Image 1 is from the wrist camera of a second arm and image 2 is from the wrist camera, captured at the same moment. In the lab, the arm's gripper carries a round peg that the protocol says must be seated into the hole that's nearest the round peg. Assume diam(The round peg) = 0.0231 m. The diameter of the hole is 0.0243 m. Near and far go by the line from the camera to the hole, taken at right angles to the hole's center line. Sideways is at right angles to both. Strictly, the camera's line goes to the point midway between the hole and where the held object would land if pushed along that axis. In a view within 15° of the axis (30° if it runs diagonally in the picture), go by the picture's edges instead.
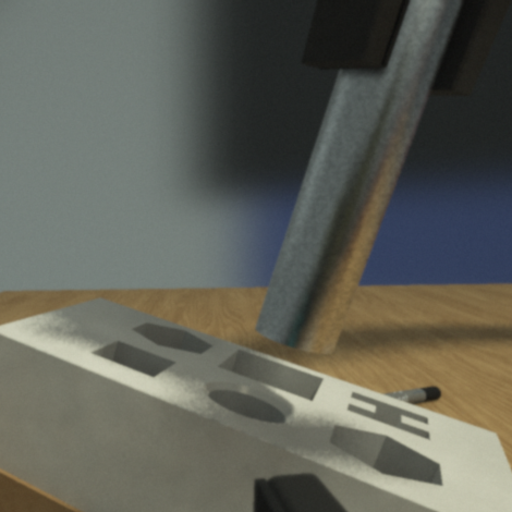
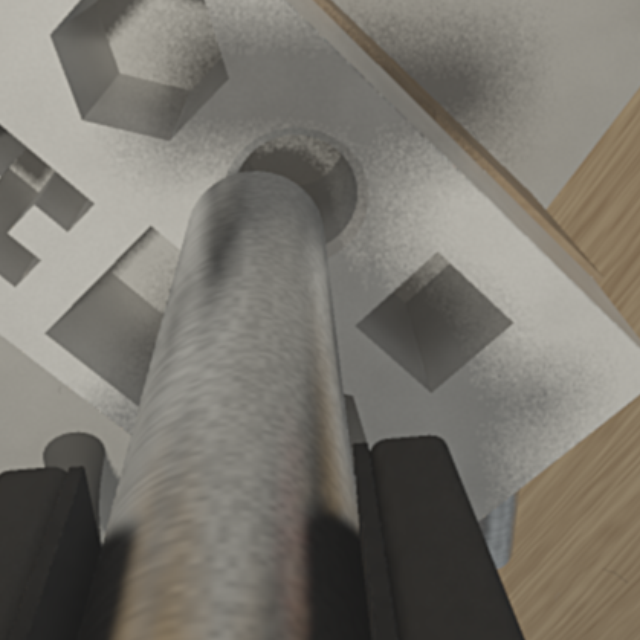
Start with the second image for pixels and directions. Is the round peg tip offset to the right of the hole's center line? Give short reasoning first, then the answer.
Tip at [255, 236], hole at [295, 198]
Gap along the axis ≈ 22.5 mm
Pushed straight in, it lands at [258, 191]
Its miss has a component of 37.0 px left
Scale that way ≈ 5.2 px/mm
Offset = 37.0 / 5.2 = 7.1 mm
=> no
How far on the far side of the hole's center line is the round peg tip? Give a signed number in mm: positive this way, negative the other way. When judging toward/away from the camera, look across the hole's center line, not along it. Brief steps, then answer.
The second image: tip at [255, 236], hole at [295, 198]
The first image: tip at [293, 338], hole at [248, 401]
Let g be the gap along the axis, d the offset away from the second image's camera, and s the offset to the right in the second image
s ≈ -7.1 mm
In the second image it looks 6.1 mm out along the axis: 0.34 g + 0.94 d + 0.06 s = 6.1
In the first image it looks 22.3 mm out along the axis: 0.95 g + 0.26 d - 0.19 s = 22.3
Solving: g = 22.4 mm, d = -1.1 mm
=> -1.1
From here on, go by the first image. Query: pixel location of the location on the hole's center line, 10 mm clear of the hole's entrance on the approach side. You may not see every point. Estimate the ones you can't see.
[258, 372]
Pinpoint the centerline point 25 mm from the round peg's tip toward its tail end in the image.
[321, 259]
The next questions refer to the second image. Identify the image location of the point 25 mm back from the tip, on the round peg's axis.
[250, 303]
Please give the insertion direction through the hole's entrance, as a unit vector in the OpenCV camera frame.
[-0.01, -0.35, 0.94]
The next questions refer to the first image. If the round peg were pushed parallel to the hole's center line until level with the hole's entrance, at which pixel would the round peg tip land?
[270, 405]
